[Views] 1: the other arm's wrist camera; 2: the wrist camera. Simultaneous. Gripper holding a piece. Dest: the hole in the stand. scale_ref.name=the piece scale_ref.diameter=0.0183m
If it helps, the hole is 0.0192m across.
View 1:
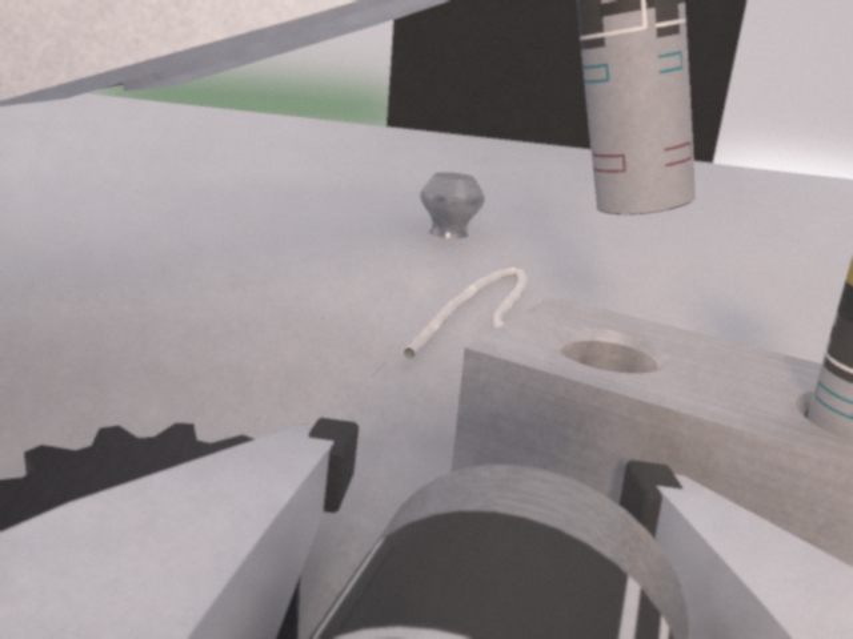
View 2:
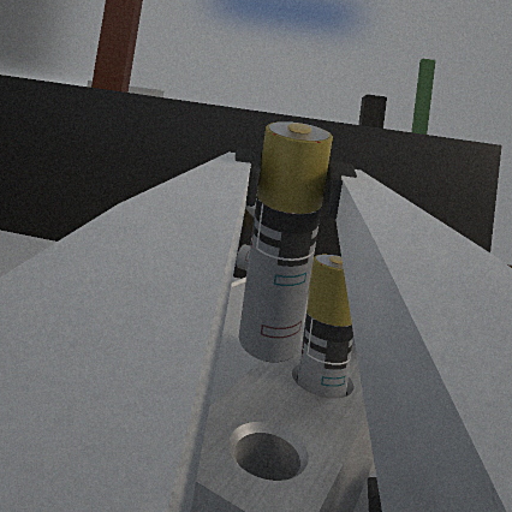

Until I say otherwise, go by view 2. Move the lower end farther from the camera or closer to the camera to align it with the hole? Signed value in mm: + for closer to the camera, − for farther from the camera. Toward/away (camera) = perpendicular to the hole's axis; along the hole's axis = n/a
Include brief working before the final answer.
View 2: lower end at (269, 339), hole at (268, 448)
View 1: lower end at (645, 204), hole at (610, 349)
Let g be the gap along the axis, d the offset away from view 2's camera, and s the offset to the right in view 2
s ≈ -4.0 mm
In view 2 it looks 25.2 mm out along the axis: 0.83 g + 0.56 d + 0.01 s = 25.2
In view 1 it looks 1.6 mm across the axis (right is positive): 0.99 d + 0.12 s = 1.6
Solving: g = 29.0 mm, d = 2.1 mm
Final answer: +2.1
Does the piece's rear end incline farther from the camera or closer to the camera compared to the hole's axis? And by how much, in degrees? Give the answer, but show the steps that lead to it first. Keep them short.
If it were straight, the piece would be seen about 65° from end-on
It's seen about 51° from end-on
Its rear end leans 65 - 51 = 14° closer to the camera, so its lower end points farther from the camera
Final answer: 14° closer
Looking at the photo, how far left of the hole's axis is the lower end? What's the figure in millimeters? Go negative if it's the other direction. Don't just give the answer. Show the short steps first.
Lower end at (269, 339), hole at (268, 448)
Gap along the axis ≈ 28.9 mm
Pushed straight in, it lands at (255, 440)
Its miss has a component of 14.1 px left
Scale that way ≈ 3.47 px/mm
Offset = 14.1 / 3.47 = 4.1 mm
Final answer: +4.1
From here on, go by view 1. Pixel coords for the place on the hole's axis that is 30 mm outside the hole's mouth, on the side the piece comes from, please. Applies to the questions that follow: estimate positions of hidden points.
(637, 201)
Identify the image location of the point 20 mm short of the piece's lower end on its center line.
(637, 97)
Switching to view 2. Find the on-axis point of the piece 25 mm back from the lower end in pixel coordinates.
(280, 263)
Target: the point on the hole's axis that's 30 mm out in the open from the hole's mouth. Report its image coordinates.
(282, 342)
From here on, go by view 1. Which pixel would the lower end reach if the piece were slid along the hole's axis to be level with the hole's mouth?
(620, 343)
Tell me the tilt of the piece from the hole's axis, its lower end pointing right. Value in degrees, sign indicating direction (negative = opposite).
+14
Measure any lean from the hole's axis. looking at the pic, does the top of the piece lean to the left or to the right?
left
